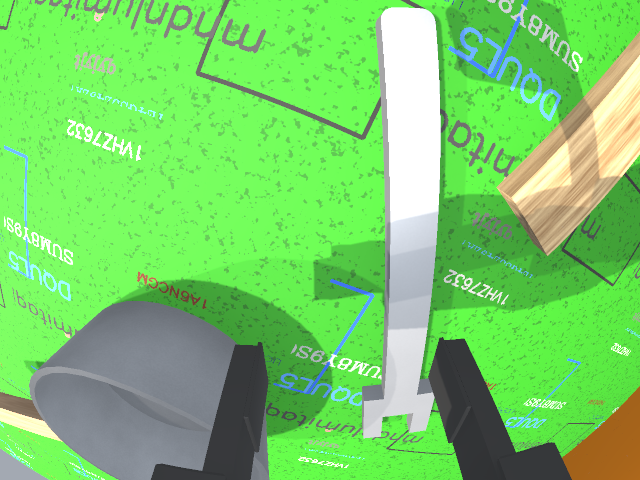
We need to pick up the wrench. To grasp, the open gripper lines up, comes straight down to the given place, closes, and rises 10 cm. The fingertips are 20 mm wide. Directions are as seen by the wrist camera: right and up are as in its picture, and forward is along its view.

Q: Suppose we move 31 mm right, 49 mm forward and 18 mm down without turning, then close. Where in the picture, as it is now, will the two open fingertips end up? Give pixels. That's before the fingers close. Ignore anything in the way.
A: (346, 361) and (456, 353)

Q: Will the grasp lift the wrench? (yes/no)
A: yes

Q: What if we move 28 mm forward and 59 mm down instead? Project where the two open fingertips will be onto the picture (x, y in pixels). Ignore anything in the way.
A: (281, 453) and (402, 449)

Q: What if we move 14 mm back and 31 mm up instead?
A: (254, 275) and (454, 271)

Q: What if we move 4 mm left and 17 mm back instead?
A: (242, 382) and (438, 377)

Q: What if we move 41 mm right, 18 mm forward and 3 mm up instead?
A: (378, 339) and (506, 328)

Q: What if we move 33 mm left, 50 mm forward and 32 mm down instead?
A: (220, 382) and (331, 386)

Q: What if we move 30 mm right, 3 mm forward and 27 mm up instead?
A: (356, 283) and (508, 277)
